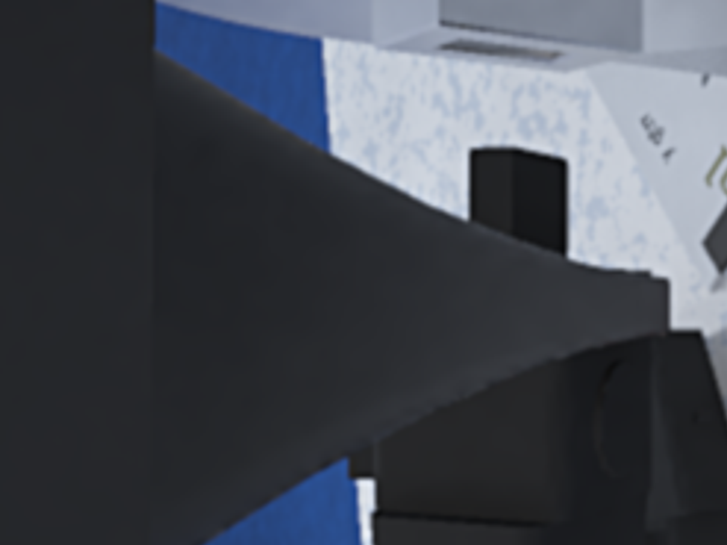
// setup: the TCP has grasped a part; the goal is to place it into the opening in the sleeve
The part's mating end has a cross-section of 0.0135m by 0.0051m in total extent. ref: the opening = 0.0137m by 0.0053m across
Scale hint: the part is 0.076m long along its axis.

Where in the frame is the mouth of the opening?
(509, 51)
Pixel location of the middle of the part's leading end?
(520, 152)
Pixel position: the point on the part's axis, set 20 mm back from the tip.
(519, 340)
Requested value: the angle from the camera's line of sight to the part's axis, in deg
84
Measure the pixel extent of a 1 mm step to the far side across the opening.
1.8
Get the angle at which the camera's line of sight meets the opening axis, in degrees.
79
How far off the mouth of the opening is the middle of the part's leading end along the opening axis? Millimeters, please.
10.5 mm
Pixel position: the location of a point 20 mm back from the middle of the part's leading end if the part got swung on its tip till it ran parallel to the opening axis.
(520, 340)
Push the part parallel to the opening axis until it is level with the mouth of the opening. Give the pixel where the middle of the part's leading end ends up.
(520, 54)
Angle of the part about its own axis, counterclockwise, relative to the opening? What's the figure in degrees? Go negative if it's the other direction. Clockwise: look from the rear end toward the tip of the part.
-33
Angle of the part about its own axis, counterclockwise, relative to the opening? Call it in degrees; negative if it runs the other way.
-33
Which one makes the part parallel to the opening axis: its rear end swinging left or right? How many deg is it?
0 degrees
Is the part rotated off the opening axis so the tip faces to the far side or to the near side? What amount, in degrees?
0 degrees
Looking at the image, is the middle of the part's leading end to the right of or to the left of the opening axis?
Right
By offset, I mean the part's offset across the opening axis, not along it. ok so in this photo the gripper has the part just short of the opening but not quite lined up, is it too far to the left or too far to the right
too far to the right
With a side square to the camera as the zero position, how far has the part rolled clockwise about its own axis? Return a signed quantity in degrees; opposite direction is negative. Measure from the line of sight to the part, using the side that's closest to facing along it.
-28
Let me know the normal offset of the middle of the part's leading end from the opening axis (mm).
1.9
